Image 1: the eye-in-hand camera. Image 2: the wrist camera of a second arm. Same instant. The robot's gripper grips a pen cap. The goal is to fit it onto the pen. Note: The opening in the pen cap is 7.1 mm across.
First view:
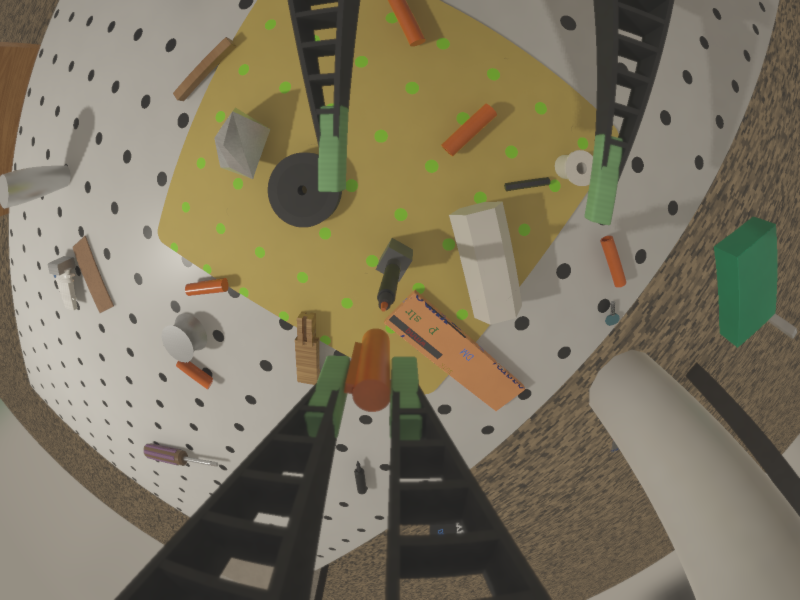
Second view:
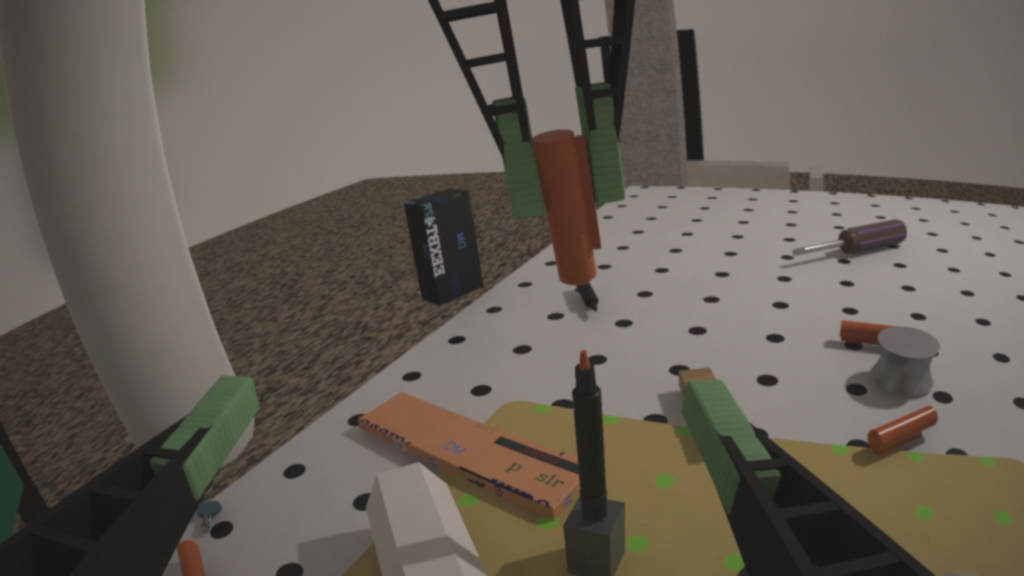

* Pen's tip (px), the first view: (383,309)
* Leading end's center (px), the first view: (375,341)
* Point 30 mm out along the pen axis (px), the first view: (374,346)
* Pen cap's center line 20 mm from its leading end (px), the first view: (374,364)
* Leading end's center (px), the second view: (578,275)
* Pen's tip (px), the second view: (583,351)
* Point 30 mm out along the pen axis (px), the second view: (574,248)
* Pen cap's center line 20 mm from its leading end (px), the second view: (566,207)
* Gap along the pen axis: 21.4 mm
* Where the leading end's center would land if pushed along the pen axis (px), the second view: (584,346)
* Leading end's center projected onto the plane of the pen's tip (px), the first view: (381,315)
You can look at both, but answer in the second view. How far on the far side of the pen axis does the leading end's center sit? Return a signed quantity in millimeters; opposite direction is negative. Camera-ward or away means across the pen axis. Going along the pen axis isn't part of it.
2.8
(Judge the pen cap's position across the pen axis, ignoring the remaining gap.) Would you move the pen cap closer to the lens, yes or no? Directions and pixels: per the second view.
Yes
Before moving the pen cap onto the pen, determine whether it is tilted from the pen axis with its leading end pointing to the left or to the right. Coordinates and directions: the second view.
Right
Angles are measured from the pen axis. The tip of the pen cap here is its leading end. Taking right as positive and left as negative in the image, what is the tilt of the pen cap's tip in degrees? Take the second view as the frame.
4°
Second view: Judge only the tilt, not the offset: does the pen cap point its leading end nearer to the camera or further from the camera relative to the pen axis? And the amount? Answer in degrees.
9 deg further
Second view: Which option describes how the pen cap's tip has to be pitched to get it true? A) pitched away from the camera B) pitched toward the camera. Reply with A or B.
B
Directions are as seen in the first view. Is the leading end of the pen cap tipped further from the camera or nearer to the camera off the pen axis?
Further
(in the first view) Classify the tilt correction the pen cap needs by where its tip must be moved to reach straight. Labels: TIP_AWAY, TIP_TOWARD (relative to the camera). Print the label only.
TIP_TOWARD
